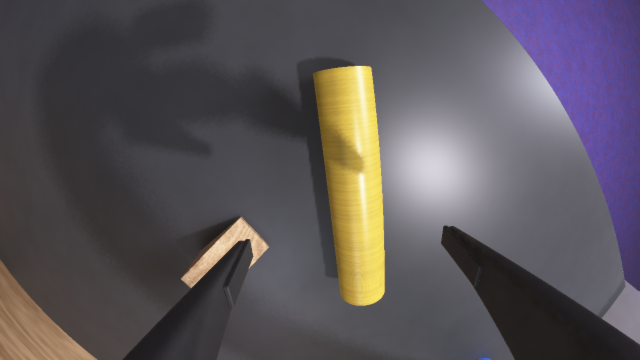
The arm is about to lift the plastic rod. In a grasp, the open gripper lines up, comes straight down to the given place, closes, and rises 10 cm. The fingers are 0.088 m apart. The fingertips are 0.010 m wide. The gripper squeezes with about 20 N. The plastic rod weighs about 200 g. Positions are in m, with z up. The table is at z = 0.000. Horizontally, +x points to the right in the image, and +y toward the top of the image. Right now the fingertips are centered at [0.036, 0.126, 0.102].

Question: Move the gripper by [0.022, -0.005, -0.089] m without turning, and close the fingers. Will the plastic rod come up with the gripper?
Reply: Yes

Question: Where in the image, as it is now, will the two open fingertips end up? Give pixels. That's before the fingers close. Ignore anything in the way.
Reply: [307, 193] and [419, 186]

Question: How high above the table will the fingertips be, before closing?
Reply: 0.013 m
